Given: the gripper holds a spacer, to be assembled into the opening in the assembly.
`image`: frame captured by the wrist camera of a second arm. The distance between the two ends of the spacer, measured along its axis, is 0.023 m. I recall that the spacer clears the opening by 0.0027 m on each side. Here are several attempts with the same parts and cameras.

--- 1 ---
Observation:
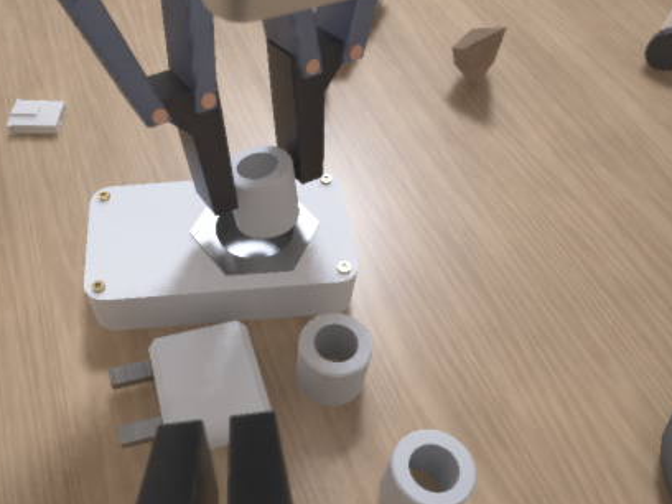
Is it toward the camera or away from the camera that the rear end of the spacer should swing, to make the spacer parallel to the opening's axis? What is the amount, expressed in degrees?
toward, 7 degrees
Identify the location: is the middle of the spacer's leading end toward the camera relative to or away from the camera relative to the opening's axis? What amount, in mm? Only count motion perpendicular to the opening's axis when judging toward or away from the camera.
away, 2.5 mm
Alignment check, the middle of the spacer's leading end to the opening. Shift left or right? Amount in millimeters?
left, 4.8 mm
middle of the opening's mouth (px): (254, 226)

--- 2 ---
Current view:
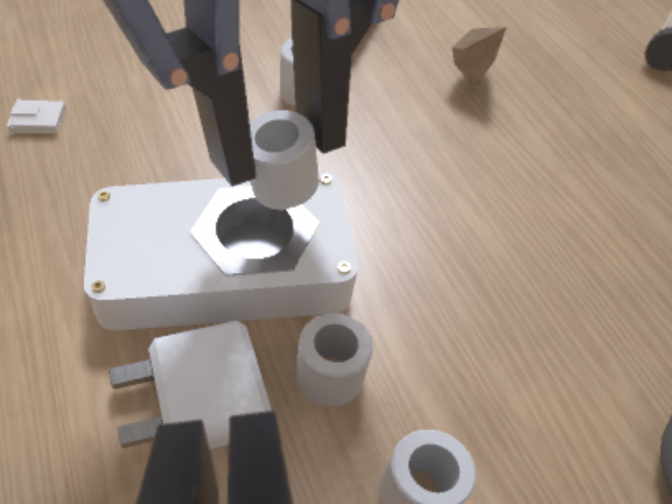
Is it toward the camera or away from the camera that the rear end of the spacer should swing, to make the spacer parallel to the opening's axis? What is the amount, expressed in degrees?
away, 4 degrees
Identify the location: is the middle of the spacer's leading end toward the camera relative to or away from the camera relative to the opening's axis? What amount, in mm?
away, 6.3 mm
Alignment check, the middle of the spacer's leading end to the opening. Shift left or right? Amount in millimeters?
left, 10.9 mm
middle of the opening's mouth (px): (254, 226)

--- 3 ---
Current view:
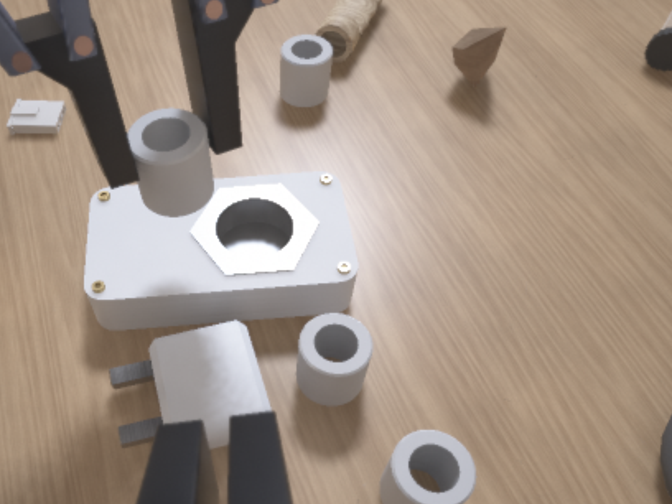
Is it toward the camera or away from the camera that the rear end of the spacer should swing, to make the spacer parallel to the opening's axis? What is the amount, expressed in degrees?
away, 1 degree
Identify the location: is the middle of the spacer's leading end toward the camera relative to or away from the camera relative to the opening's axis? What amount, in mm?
toward, 7.3 mm
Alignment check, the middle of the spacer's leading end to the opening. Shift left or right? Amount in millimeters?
right, 25.5 mm
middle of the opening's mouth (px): (254, 226)

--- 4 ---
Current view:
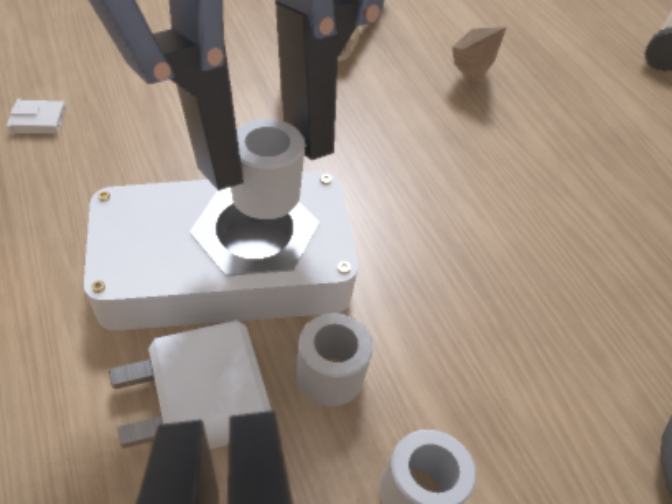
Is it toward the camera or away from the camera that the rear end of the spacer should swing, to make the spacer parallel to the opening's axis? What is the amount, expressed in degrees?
toward, 2 degrees
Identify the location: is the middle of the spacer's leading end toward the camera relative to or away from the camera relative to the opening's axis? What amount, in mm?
toward, 0.3 mm
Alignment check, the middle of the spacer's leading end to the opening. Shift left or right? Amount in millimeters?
left, 4.0 mm
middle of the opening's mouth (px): (254, 226)

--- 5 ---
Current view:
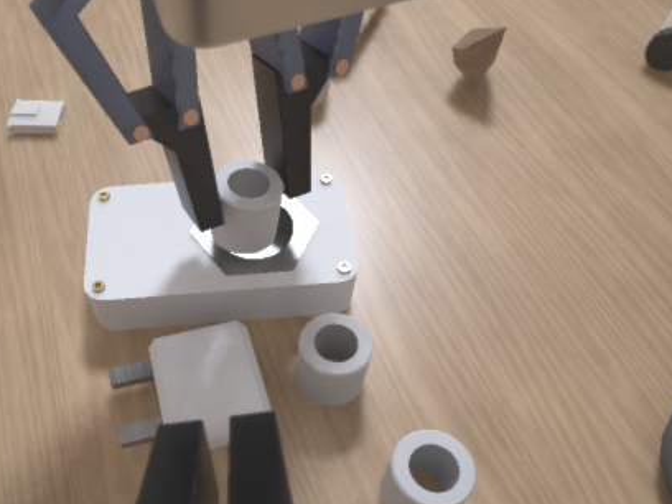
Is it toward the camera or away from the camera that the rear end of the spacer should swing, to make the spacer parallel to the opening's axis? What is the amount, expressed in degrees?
toward, 3 degrees
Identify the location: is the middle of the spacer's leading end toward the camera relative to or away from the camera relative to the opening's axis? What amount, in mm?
toward, 3.4 mm
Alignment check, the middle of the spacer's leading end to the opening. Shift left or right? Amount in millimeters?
right, 4.2 mm
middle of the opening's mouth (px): (254, 226)
